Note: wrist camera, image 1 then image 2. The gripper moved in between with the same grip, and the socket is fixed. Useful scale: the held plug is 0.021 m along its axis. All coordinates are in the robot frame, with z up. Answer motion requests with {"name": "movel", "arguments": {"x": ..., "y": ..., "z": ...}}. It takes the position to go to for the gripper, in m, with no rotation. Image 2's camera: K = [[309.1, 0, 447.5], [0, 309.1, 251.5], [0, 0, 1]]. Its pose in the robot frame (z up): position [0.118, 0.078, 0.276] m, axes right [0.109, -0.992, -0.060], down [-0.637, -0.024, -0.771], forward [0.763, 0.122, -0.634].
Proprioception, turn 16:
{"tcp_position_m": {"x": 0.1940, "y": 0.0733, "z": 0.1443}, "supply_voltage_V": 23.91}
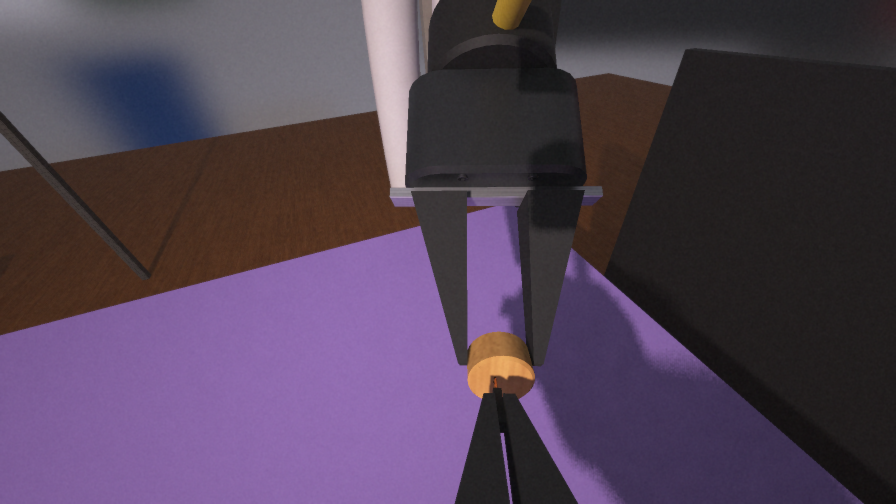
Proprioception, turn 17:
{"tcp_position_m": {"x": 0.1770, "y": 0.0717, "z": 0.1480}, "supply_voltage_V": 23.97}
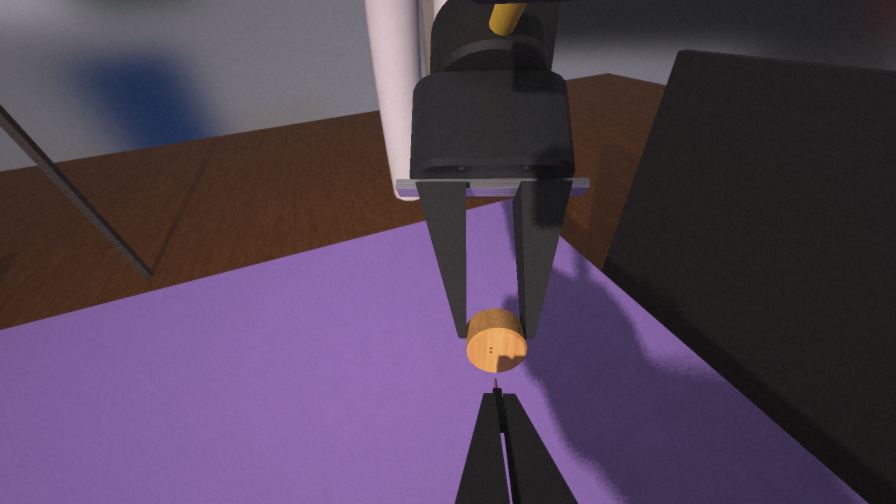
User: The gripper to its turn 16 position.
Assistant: {"name": "movel", "arguments": {"x": 0.1940, "y": 0.0733, "z": 0.1443}}
